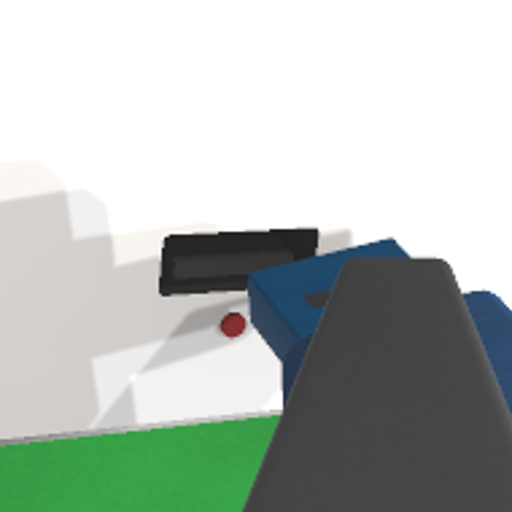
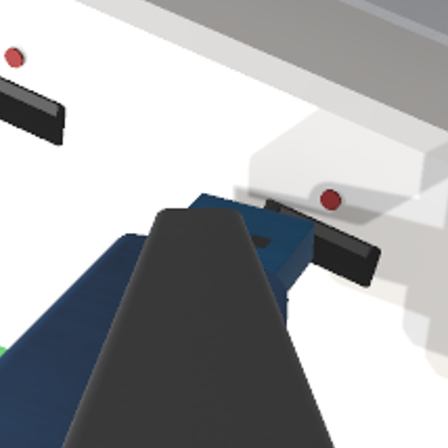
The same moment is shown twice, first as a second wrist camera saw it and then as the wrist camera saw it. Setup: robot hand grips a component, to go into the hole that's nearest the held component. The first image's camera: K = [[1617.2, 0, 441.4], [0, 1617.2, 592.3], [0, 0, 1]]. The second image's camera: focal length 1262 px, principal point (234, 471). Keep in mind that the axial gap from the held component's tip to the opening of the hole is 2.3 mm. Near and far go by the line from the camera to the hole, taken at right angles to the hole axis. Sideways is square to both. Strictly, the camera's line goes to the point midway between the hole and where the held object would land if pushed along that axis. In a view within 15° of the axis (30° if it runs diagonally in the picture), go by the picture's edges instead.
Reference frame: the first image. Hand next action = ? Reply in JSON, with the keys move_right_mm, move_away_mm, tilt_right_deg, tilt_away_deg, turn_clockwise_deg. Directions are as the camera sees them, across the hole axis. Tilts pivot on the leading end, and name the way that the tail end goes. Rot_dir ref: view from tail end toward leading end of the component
{"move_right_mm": -3.9, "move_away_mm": -4.3, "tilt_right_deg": 0, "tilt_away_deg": 0, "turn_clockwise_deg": 11}
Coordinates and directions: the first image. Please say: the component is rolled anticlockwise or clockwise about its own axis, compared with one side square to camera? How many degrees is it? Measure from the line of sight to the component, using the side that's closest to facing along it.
clockwise, 32°
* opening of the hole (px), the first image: (240, 261)
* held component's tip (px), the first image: (321, 279)
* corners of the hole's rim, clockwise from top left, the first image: (163, 235), (320, 227), (311, 285), (157, 296)
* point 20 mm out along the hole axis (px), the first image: (354, 405)
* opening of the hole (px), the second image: (318, 243)
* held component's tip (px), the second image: (257, 226)
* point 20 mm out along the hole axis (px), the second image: (230, 356)
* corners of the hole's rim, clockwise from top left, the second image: (266, 196), (382, 249), (368, 289), (256, 237)
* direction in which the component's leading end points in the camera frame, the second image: [0.42, -0.61, 0.67]
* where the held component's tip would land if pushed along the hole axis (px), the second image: (267, 214)
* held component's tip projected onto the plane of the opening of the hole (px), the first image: (308, 264)
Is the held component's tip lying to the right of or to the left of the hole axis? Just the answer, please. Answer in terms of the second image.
left
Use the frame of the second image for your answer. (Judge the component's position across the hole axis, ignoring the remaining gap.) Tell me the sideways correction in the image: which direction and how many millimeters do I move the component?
Right, 5.6 mm
